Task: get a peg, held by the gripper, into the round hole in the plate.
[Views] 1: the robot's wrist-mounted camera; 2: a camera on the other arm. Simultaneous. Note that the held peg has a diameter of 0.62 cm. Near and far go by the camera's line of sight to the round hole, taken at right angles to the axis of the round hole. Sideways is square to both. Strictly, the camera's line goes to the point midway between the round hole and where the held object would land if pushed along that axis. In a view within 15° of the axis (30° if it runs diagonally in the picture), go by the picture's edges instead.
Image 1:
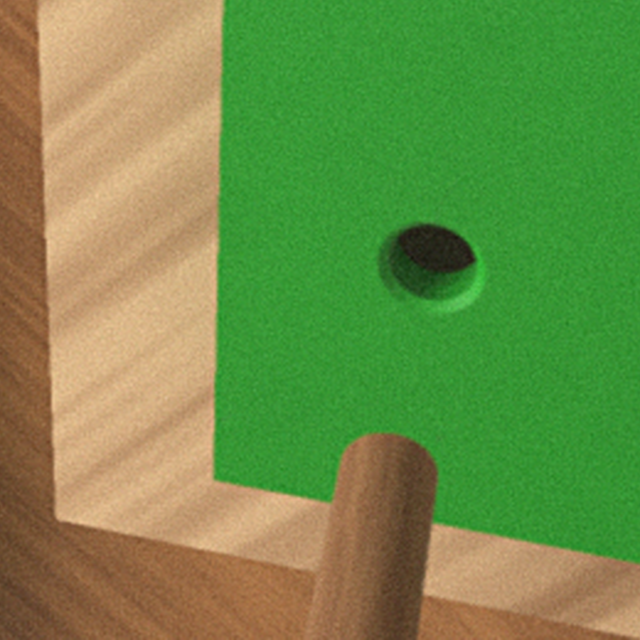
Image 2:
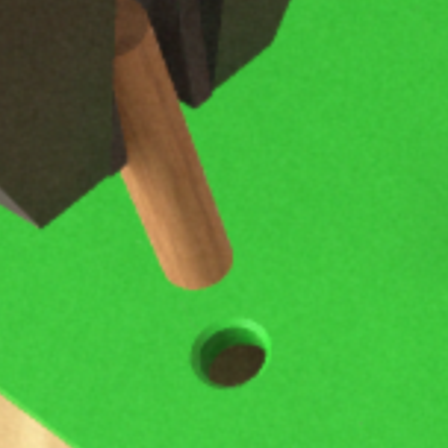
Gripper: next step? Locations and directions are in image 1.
Swing the peg's tail end 4° left, pivoting on its leading end. Shift the peg 1 mm left and 2 mm to the near side. Then push it straight in.
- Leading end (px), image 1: (389,471)
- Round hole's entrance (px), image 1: (431,268)
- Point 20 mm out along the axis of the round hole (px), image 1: (379,446)
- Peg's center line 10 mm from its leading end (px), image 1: (369,588)
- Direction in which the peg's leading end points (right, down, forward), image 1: [0.16, -0.45, 0.88]
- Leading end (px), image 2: (197,259)
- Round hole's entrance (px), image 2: (230,353)
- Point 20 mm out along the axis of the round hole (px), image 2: (174,251)
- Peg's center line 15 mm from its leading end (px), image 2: (157,159)
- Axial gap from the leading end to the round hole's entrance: 20 mm
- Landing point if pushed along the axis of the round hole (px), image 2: (251,359)
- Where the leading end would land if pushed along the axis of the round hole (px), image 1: (438,293)
